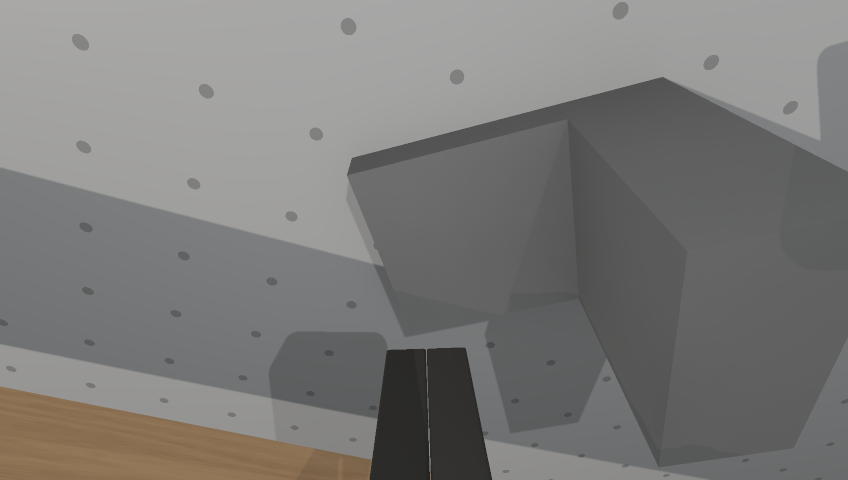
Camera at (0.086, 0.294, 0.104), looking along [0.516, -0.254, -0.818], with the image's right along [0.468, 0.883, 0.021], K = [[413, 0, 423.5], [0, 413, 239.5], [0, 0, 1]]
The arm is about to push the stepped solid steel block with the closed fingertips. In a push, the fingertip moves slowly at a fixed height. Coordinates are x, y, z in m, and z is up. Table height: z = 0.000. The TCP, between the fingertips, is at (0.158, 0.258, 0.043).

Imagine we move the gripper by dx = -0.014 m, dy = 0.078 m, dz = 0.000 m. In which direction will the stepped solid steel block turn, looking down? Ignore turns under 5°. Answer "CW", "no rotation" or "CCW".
CW
